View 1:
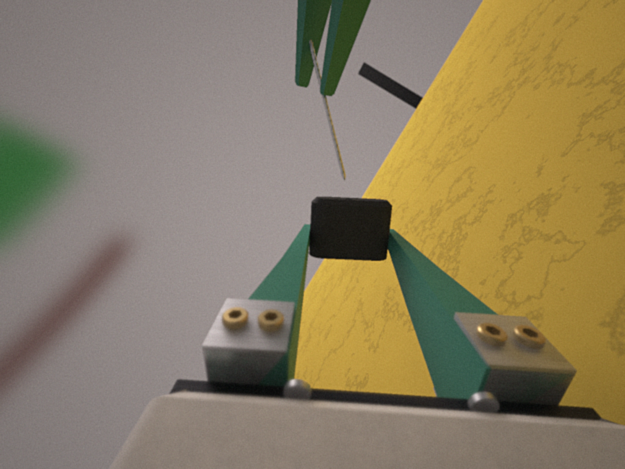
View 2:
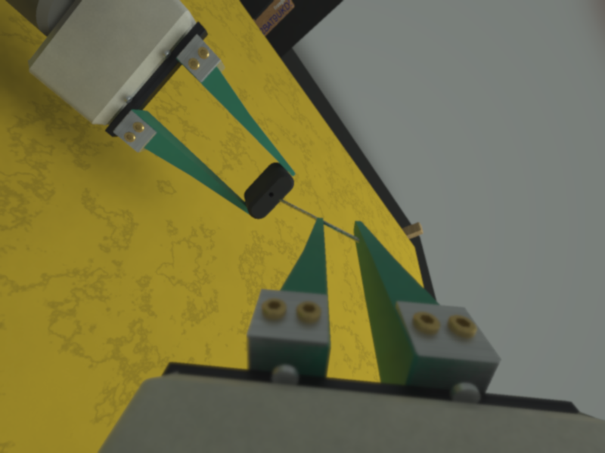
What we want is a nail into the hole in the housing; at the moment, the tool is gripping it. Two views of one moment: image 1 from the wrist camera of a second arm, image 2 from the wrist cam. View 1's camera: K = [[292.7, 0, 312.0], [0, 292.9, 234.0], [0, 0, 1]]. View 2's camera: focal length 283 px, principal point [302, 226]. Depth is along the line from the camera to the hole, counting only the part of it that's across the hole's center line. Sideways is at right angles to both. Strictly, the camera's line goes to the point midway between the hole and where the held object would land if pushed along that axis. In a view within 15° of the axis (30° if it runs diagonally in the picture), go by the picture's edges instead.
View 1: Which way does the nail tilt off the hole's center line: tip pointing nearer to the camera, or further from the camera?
nearer
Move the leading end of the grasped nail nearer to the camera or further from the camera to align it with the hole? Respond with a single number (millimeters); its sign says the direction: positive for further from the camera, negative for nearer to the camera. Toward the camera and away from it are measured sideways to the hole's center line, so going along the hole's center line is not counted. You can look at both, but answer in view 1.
-2.4
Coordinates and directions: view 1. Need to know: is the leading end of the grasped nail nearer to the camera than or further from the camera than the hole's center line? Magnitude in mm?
2.4 mm further
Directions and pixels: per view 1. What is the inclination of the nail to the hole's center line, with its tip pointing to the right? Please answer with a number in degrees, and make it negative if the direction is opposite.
18
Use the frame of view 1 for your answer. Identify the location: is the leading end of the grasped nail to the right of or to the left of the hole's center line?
left
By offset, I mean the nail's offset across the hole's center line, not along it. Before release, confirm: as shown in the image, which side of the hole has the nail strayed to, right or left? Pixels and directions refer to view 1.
Left
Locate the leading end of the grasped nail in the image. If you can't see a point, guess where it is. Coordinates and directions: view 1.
[345, 181]
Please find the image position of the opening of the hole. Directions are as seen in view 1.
[349, 199]
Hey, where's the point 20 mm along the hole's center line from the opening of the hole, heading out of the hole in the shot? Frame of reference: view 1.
[352, 155]
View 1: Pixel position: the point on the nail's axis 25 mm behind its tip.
[332, 130]
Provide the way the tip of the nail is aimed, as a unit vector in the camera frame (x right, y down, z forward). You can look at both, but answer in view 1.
[0.24, 0.97, -0.01]
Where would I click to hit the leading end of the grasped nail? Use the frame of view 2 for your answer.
[278, 199]
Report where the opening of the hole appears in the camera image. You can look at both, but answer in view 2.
[271, 194]
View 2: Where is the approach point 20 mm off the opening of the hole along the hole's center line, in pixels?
[276, 206]
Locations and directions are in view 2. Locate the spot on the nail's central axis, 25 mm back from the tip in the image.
[302, 211]
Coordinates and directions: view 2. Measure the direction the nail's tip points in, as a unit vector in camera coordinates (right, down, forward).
[-0.61, -0.35, 0.71]
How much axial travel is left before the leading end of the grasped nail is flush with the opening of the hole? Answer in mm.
8.2 mm
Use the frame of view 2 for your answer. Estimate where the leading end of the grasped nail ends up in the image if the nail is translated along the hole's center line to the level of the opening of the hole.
[276, 194]
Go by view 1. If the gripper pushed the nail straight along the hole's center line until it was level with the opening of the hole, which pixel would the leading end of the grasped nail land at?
[343, 198]
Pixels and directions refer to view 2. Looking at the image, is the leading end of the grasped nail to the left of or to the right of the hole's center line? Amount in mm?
3.2 mm right
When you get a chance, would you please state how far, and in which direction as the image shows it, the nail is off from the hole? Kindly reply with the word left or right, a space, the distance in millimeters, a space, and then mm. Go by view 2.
right 3.2 mm
